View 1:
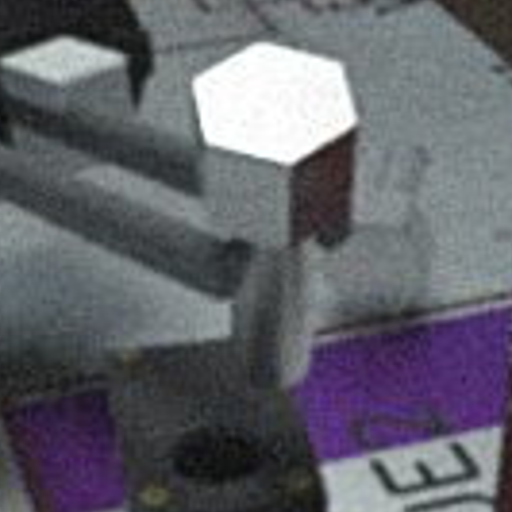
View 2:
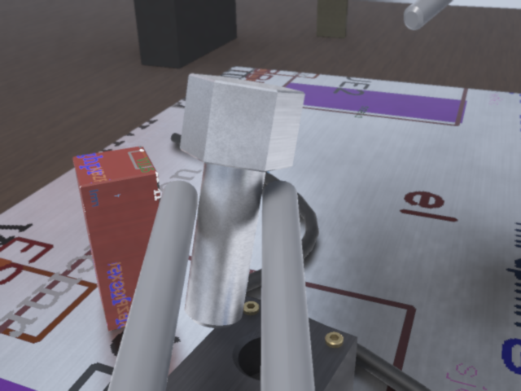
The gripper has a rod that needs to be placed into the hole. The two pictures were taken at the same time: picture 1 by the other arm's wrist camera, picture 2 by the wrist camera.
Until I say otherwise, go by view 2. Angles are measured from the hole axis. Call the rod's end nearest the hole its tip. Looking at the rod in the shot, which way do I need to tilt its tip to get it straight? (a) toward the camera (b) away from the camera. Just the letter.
b
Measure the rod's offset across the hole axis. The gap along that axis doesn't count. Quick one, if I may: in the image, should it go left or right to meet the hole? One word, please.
right
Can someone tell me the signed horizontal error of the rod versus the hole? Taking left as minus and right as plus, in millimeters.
-15.9 mm
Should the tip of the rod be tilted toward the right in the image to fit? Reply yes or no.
yes
